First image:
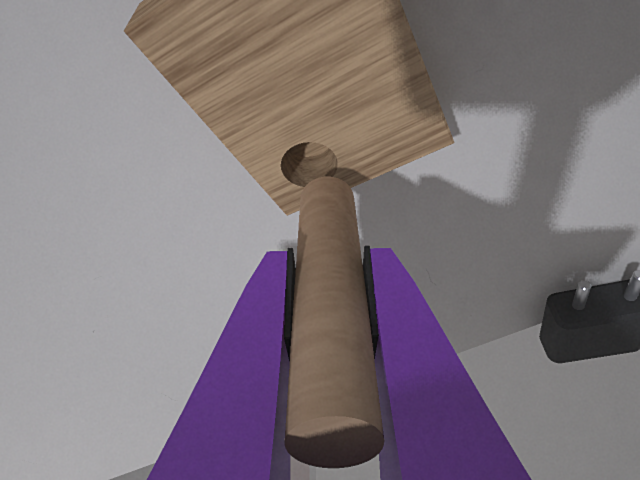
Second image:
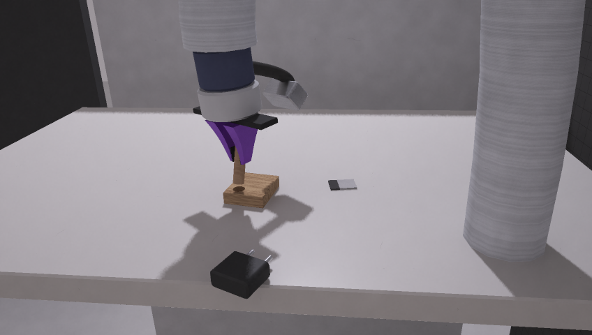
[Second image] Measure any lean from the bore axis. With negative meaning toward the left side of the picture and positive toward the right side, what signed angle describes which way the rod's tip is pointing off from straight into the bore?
-8°
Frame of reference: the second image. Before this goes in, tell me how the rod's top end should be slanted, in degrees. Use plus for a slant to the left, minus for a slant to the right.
+8°
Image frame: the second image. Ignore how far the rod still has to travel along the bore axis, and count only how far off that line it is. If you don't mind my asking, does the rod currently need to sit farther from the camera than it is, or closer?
farther
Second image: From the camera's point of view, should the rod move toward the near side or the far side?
Toward the far side.
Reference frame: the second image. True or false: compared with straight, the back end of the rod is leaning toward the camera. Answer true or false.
false
